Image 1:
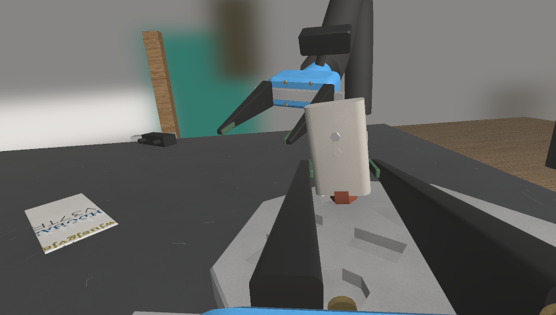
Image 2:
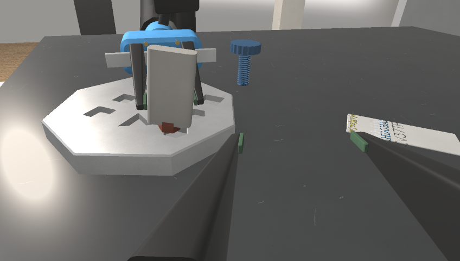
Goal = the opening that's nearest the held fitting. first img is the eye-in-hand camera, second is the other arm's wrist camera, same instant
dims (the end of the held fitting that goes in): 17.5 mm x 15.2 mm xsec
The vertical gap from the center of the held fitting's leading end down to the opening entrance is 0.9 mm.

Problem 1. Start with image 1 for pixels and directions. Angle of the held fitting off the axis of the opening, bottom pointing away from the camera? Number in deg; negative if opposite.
2

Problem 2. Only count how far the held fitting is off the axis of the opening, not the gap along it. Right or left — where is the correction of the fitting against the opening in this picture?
Left

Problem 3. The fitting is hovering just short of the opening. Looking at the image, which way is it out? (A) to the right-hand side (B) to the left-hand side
A

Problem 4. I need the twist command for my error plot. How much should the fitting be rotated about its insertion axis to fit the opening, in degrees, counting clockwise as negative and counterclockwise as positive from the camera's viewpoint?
-20°

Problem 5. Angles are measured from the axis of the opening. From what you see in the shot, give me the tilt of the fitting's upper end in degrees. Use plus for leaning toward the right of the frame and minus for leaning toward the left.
-6°

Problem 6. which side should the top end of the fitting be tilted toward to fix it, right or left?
right

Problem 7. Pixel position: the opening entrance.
[335, 198]

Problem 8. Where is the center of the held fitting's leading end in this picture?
[343, 198]

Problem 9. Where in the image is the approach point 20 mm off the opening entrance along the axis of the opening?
[335, 170]

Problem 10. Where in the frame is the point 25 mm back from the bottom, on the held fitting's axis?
[339, 163]

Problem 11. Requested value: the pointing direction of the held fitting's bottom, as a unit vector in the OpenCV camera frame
[0.17, 0.94, 0.29]

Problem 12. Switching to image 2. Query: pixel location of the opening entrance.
[175, 130]

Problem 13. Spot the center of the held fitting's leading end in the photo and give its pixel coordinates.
[169, 128]

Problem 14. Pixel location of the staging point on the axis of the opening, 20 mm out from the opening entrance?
[174, 108]

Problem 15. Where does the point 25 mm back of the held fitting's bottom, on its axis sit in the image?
[170, 99]

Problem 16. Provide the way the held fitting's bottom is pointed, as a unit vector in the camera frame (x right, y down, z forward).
[-0.14, 0.88, 0.46]

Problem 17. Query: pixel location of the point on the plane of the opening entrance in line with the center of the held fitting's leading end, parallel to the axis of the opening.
[169, 129]

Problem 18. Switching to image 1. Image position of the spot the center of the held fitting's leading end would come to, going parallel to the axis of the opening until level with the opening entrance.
[343, 199]
